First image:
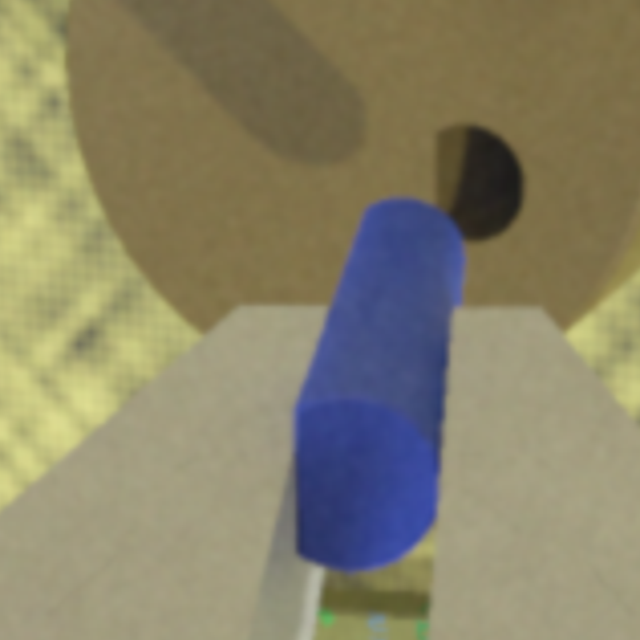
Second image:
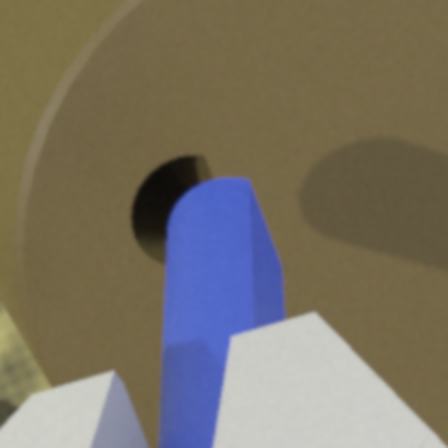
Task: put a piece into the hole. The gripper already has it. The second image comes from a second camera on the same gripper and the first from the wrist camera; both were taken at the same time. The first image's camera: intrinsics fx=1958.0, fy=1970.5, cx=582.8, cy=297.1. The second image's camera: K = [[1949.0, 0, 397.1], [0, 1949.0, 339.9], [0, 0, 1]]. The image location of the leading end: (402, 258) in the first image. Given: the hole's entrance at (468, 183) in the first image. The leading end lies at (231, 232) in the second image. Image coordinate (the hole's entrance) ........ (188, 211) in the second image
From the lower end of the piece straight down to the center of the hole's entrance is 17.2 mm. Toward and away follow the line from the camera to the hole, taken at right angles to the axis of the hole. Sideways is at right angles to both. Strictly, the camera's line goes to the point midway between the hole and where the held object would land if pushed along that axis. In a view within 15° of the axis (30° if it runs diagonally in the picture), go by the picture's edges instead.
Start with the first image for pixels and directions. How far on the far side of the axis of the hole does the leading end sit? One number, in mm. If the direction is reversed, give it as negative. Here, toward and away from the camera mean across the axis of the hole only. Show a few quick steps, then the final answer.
The first image: leading end at (402, 258), hole at (468, 183)
The second image: leading end at (231, 232), hole at (188, 211)
Let g be the gap along the axis, d the offset away from the first image's camera, and s the offset downward in the first image
s ≈ 3.3 mm
In the first image it looks 9.1 mm out along the axis: 0.4 g + 0.92 d - 0.02 s = 9.1
In the second image it looks 4.2 mm out along the axis: 0.44 g - 0.2 d - 0.87 s = 4.2
Solving: g = 17.2 mm, d = 2.5 mm
=> 2.5

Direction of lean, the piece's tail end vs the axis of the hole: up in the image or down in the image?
down

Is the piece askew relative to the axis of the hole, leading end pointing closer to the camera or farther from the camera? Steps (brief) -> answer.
Leading end at (402, 258)
50 mm back along its center line: (366, 410)
If it were straight, that would be at (144, 409)
The difference has a component of 171.9 px closer to the camera
At about 11.71 px/mm, that's 171.9 / 11.71 = 14.7 mm
Its tail end leans asin(14.7 / 50) = 17° that way, so its leading end points farther from the camera
=> farther

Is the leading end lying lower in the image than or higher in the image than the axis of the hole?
lower
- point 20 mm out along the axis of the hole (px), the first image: (395, 222)
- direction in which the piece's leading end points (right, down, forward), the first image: [-0.04, -0.24, 0.97]
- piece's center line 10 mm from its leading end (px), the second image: (232, 284)
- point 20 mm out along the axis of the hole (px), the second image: (250, 280)
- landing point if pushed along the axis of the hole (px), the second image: (179, 176)
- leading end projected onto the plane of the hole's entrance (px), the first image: (464, 222)

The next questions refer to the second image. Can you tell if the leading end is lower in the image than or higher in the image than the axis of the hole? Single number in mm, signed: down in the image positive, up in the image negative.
-4.1

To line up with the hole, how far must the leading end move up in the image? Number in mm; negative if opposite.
-4.1
